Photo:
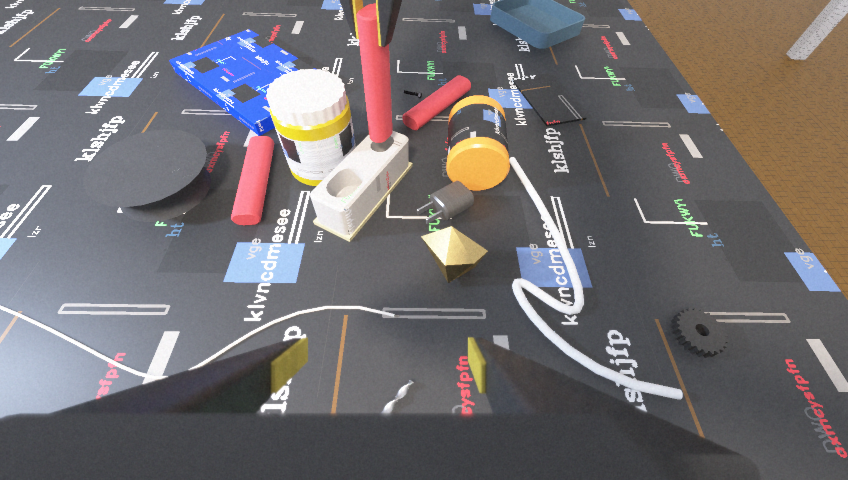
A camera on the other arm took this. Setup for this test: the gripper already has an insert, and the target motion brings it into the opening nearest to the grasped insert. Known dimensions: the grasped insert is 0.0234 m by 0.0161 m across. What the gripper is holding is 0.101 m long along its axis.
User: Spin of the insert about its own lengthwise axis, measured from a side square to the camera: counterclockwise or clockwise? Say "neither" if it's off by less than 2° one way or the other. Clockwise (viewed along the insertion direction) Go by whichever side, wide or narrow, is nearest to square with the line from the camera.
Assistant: Clockwise
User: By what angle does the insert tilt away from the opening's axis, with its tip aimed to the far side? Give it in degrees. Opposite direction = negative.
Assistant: 0
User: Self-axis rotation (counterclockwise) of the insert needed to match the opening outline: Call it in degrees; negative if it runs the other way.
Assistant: 0
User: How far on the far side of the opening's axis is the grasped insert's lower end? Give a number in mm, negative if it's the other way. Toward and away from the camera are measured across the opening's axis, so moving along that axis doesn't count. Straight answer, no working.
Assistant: 0.2
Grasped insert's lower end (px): (381, 135)
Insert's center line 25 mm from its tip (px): (379, 110)
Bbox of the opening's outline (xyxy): [370, 134, 394, 152]
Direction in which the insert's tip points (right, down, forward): [-0.04, 0.58, 0.82]
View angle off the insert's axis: 51°
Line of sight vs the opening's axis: 50°
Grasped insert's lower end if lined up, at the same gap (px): (381, 135)
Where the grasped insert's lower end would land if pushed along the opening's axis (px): (381, 143)
